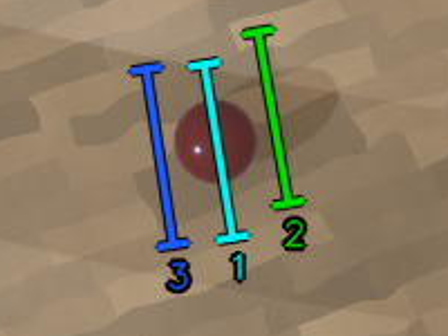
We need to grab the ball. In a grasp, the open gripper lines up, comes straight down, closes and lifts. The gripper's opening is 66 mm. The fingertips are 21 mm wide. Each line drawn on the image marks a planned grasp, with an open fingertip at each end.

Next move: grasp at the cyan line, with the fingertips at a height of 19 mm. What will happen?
It's held firmly, and lifts cleanly.
